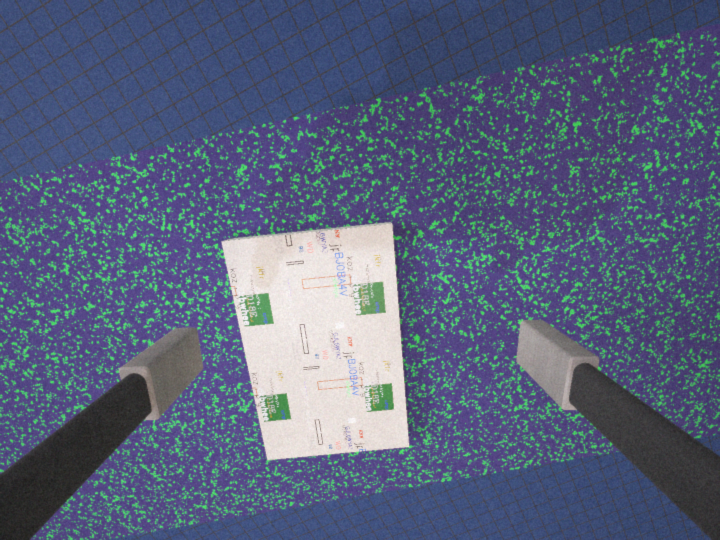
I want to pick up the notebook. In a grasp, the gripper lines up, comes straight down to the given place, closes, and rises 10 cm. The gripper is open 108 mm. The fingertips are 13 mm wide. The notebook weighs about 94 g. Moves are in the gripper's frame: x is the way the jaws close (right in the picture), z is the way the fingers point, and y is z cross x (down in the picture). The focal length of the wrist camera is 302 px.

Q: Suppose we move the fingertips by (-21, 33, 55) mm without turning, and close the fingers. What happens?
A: It's held firmly, and lifts cleanly.

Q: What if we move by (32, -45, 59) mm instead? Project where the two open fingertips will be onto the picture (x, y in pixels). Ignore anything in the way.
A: (311, 206) and (529, 201)

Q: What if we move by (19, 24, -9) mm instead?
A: (257, 426) and (581, 418)
